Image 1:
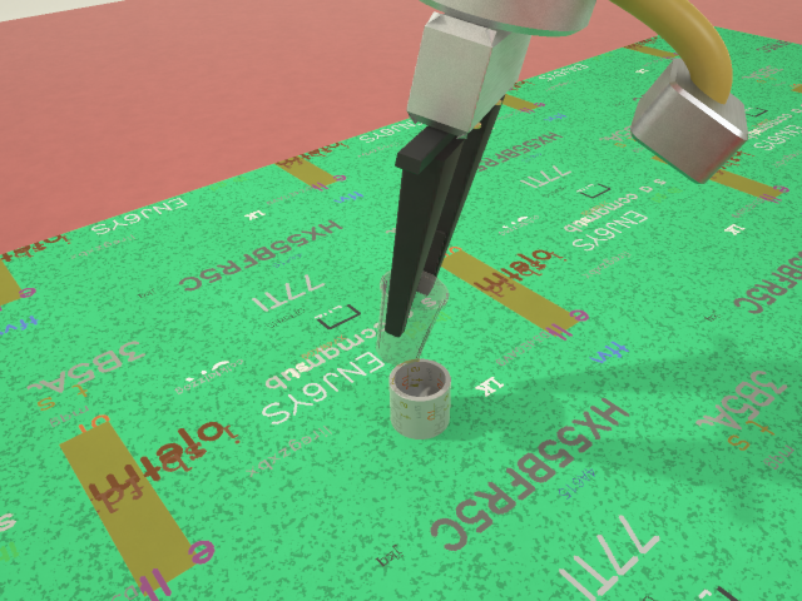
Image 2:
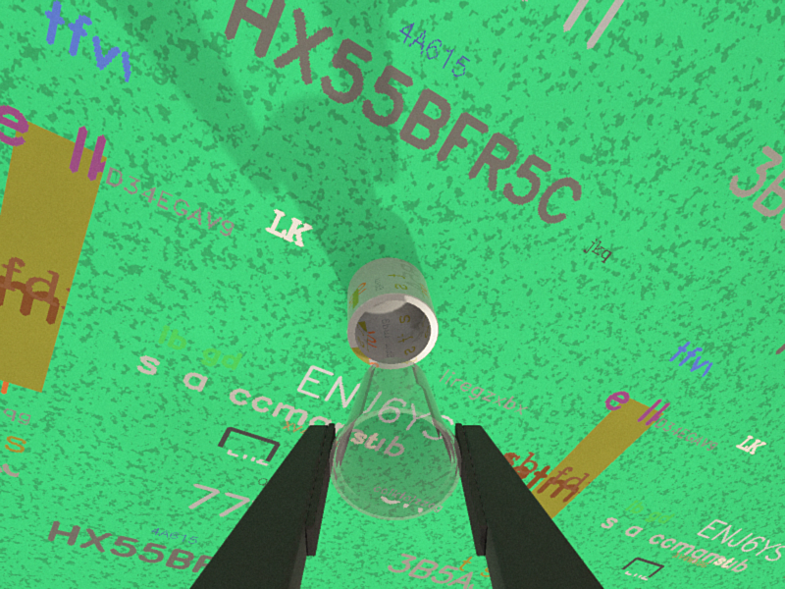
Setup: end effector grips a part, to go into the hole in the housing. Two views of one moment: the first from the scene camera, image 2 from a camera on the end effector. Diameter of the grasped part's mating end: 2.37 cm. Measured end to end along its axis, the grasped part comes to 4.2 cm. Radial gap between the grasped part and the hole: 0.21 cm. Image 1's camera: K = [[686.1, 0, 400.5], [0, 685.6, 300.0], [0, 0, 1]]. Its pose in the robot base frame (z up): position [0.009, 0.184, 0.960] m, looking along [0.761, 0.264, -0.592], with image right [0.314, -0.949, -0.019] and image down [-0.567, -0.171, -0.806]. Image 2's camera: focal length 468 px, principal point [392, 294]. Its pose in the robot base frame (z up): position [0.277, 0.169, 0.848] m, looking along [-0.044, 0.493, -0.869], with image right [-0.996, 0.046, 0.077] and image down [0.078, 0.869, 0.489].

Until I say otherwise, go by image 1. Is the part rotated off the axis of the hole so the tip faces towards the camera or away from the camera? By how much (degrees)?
0°
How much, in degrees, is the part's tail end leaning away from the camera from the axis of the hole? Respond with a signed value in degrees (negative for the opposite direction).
0
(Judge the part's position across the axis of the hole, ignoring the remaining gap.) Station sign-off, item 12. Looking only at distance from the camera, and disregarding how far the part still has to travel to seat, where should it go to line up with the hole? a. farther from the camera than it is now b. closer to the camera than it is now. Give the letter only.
b
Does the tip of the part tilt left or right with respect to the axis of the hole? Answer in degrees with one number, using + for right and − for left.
-13
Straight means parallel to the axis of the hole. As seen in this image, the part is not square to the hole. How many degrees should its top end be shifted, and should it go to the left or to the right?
13 degrees, to the left
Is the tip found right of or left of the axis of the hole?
Left
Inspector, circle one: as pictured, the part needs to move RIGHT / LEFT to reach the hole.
Right
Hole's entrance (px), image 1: [419, 378]
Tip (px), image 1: [398, 351]
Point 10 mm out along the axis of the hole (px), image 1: [419, 364]
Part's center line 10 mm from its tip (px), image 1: [401, 336]
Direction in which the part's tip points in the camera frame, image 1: [-0.20, 0.79, 0.58]
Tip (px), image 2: [394, 388]
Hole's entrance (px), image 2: [393, 333]
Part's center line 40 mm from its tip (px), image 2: [395, 461]
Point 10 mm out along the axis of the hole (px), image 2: [395, 349]
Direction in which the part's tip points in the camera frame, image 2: [0.00, -0.30, 0.95]
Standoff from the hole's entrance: 15.4 mm
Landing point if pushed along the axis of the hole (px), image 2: [391, 361]
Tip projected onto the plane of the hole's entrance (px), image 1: [398, 372]
